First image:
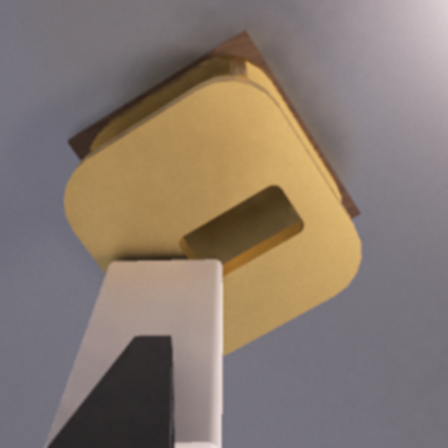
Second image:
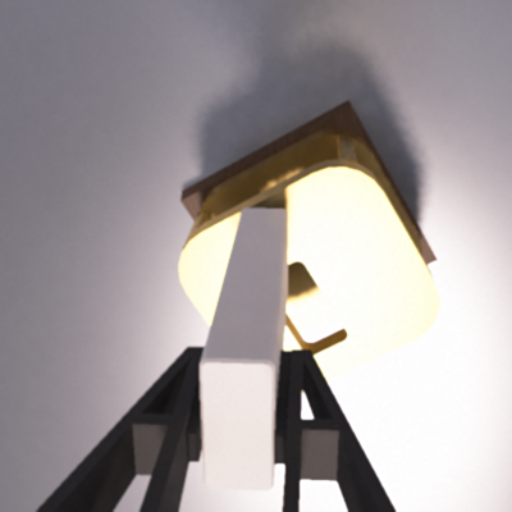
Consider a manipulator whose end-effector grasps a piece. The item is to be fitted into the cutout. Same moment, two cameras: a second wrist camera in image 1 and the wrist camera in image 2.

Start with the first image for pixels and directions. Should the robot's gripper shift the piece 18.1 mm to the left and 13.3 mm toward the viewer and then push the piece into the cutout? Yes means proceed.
No. That move goes the wrong way. Turn the piece 31° anticlockwise, as seen from its tail end. Move the piece 18.1 mm to the right and 13.3 mm toward the viewer. Then guide it straight in.
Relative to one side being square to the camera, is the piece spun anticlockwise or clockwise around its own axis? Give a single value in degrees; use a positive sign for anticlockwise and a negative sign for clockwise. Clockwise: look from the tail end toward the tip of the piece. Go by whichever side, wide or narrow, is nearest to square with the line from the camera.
12
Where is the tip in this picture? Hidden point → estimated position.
[166, 283]
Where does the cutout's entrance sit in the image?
[241, 234]
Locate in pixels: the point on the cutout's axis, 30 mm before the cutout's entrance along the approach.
[244, 293]
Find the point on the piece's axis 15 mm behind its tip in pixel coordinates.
[160, 314]
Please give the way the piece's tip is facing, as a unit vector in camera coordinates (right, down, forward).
[0.03, -0.28, 0.96]
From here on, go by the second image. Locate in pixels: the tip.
[264, 254]
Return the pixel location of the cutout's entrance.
[304, 309]
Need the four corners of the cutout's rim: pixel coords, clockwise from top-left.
[256, 280], [300, 257], [351, 337], [307, 358]
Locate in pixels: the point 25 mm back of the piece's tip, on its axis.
[257, 303]
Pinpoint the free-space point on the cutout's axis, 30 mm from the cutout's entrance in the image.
[302, 376]
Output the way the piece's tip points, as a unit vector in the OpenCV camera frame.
[0.03, -0.28, 0.96]
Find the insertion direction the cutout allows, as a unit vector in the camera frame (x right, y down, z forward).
[0.03, -0.28, 0.96]
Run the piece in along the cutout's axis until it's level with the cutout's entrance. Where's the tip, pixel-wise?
[265, 248]
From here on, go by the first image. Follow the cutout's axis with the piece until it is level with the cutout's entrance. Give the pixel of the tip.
[167, 276]
